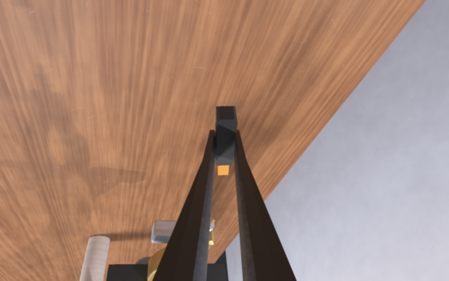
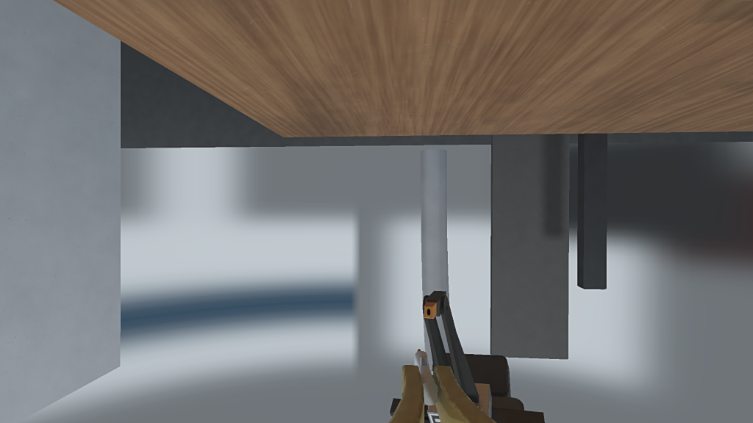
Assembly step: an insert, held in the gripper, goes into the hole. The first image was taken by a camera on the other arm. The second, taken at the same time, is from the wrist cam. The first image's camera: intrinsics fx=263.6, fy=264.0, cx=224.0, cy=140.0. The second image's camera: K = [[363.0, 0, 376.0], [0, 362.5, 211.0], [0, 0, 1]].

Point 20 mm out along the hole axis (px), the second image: (421, 320)
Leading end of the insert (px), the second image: (419, 352)
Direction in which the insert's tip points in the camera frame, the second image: [0.03, 0.04, 1.00]
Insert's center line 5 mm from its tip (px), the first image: (212, 220)
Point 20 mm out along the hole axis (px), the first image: (221, 187)

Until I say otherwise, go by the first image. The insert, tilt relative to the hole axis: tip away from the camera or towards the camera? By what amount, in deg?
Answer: 2° away

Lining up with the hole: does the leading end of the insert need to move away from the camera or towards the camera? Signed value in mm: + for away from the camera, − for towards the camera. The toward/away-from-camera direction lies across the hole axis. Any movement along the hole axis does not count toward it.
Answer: 8.7

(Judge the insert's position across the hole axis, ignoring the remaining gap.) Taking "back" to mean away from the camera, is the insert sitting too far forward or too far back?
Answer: too far forward
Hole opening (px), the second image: (428, 312)
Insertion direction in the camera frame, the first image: [0.04, -0.63, -0.77]

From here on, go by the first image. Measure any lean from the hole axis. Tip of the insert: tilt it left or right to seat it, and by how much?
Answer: Left by 17°

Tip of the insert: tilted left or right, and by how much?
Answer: Right by 17°
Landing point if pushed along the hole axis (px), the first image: (216, 183)

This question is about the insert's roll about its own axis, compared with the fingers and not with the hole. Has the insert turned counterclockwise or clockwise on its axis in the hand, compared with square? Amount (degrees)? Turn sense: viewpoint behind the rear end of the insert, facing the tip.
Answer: Unclear from this view: somewhere between 16° clockwise and 20° counterclockwise. A closer look or another angle would help.
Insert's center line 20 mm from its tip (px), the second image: (423, 369)

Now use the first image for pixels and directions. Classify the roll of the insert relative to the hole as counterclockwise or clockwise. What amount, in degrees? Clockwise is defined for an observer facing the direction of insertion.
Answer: Unclear from this view: probably between 31° clockwise and 5° counterclockwise. I'd look again from closer, or from another side.
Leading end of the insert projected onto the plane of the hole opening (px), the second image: (435, 326)
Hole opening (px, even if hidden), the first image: (222, 169)
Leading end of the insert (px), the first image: (214, 217)
